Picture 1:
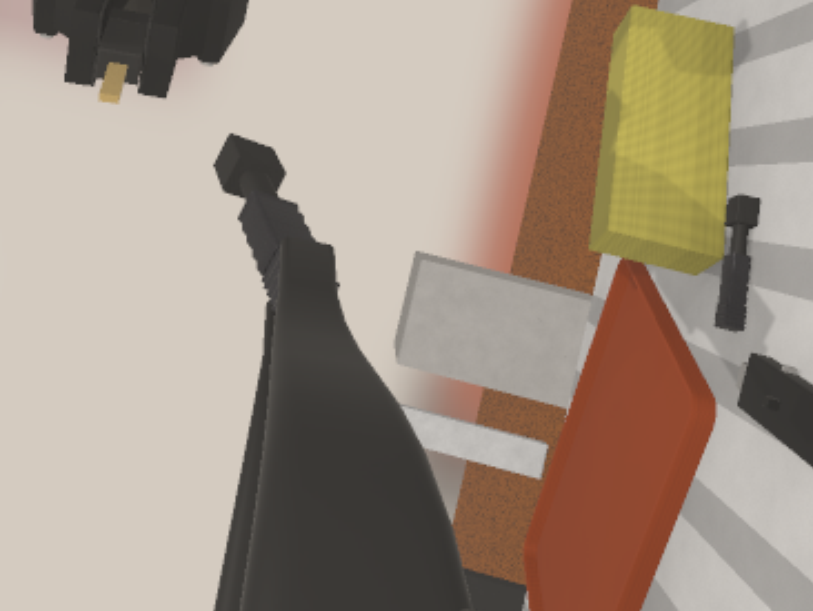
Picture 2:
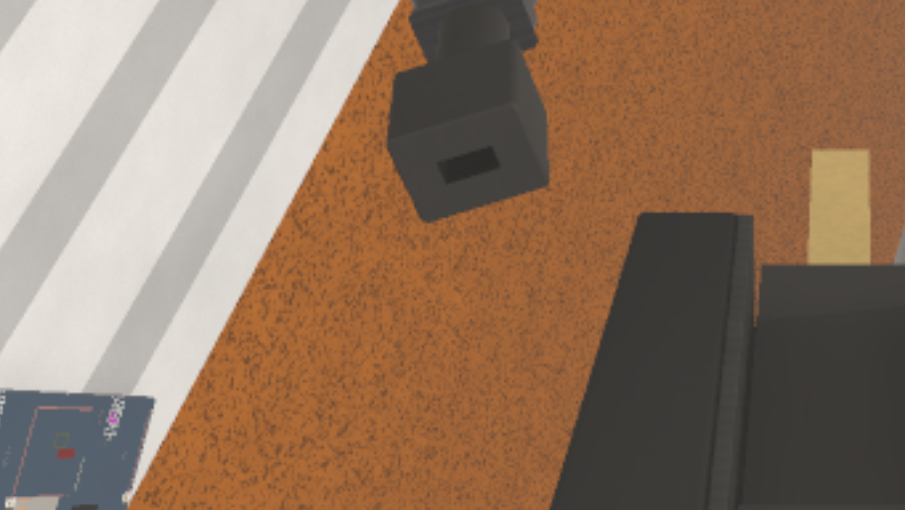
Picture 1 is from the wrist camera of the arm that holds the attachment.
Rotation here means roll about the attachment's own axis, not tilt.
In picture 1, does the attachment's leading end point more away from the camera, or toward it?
Away

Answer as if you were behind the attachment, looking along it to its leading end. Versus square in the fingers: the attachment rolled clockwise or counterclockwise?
Clockwise

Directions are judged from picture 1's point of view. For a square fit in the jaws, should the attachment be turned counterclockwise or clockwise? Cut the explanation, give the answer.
Counterclockwise

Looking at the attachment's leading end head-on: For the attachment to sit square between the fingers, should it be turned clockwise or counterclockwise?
Clockwise
